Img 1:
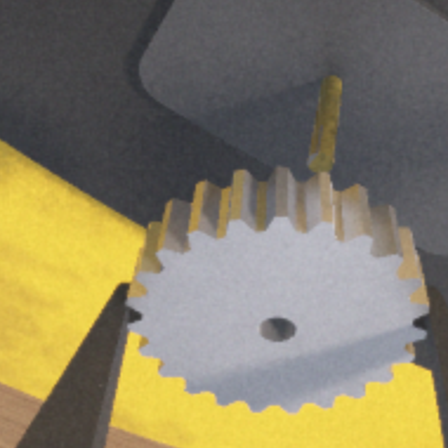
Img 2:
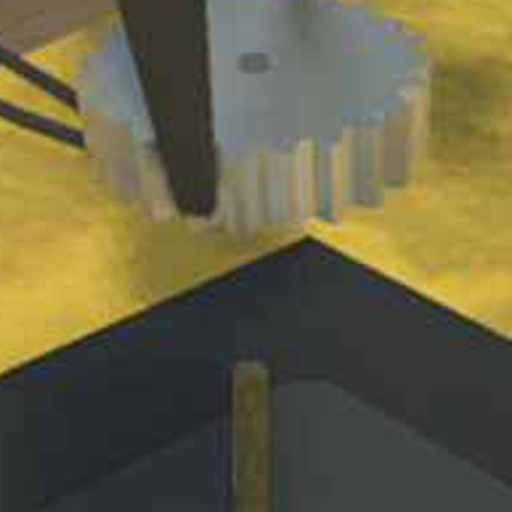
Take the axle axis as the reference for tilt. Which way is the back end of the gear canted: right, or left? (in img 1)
It's canted right.
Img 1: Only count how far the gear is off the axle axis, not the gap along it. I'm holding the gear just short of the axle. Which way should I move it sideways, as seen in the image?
Right.
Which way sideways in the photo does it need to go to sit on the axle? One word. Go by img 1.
right
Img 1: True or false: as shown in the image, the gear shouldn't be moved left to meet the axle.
True
